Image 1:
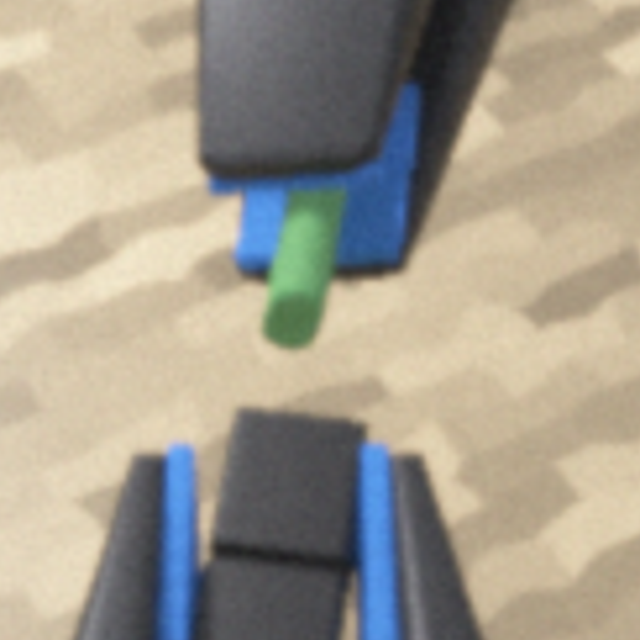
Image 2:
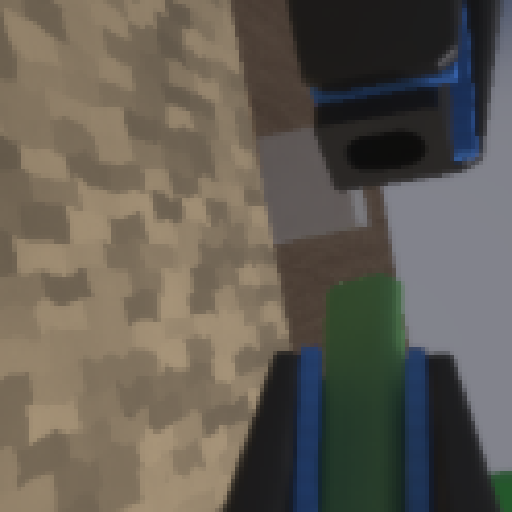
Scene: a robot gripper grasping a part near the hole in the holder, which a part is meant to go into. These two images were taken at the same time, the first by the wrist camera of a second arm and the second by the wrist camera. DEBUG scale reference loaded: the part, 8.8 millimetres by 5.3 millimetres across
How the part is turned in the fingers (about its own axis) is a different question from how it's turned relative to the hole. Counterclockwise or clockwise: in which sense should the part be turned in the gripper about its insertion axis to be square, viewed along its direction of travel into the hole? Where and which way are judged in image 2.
Clockwise
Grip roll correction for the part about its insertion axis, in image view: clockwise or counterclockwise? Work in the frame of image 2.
clockwise
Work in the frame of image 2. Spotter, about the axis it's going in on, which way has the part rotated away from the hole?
Counterclockwise
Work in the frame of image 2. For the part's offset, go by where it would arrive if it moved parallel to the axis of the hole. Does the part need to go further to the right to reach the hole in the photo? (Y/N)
Y
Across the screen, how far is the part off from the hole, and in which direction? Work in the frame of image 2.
2.3 mm to the left
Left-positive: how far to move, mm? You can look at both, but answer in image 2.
-2.3 mm
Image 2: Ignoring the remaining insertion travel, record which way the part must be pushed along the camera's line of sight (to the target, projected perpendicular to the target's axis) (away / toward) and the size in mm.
Toward, 3.8 mm
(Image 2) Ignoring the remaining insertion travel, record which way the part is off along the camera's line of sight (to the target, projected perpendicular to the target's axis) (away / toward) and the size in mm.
Away, 3.8 mm
